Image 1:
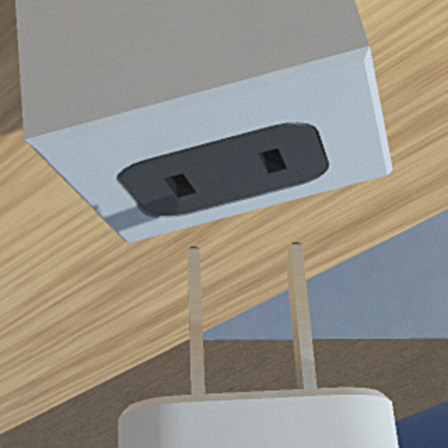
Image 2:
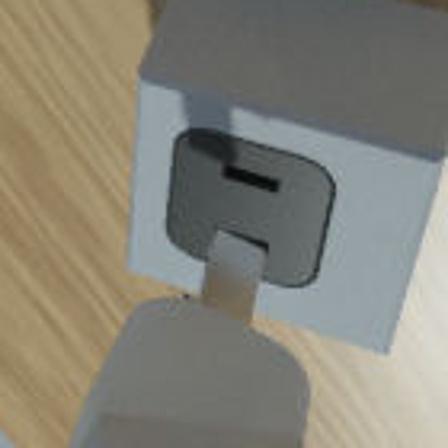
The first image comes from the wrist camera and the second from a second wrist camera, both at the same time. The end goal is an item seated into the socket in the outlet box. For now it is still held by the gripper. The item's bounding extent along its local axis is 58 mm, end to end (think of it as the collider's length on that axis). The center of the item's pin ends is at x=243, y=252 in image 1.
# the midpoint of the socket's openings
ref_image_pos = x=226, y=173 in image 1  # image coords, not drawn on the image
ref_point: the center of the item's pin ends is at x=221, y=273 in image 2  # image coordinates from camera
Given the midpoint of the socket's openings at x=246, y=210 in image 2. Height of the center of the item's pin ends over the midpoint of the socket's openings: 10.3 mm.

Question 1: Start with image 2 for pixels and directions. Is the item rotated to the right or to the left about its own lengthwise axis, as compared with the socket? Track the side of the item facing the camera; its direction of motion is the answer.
Right

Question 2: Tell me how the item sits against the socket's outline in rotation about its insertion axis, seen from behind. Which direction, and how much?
Clockwise, 14 degrees

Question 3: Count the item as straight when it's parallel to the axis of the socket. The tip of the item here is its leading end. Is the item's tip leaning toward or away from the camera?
It's leaning away from the camera.

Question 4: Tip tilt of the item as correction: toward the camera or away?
As correction, the tip should be tilted 7° toward the camera.

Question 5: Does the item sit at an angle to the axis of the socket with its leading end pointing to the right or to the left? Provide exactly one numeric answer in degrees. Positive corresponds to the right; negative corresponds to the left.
-1

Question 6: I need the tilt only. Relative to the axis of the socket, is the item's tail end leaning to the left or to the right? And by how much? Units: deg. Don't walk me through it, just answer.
Right, 1°
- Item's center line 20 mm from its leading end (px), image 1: x=254, y=427
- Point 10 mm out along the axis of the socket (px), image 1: x=241, y=247
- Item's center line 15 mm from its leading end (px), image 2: x=196, y=374
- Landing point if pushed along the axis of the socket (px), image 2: x=238, y=208
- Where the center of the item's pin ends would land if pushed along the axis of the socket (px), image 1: x=228, y=176

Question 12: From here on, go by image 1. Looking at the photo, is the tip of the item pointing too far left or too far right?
It's pointing too far right.

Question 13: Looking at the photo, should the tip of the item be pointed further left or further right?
It should be pointed further left.
